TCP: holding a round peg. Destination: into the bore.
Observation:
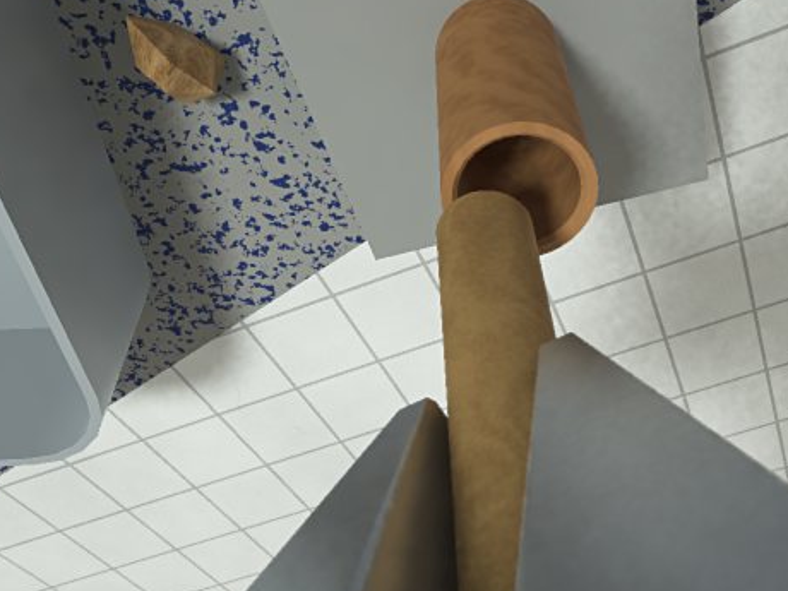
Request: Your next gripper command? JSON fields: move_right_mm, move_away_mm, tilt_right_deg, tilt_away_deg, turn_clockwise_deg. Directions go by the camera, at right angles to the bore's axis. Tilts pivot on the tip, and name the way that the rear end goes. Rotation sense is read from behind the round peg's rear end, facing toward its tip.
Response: {"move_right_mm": 5.9, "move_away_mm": -4.2, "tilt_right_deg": -1, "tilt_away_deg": 0, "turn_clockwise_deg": 0}
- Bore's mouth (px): (520, 195)
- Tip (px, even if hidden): (483, 225)
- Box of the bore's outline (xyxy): [457, 138, 581, 246]
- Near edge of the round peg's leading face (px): (479, 195)
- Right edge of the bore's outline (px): (581, 187)
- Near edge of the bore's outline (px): (513, 138)
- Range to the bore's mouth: 12.4 cm
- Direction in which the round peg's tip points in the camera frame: [-0.11, -0.70, 0.70]

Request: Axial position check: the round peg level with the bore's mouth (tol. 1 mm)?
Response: Yes
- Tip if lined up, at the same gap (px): (520, 196)
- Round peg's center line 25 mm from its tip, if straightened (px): (495, 337)
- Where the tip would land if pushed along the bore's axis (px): (483, 224)
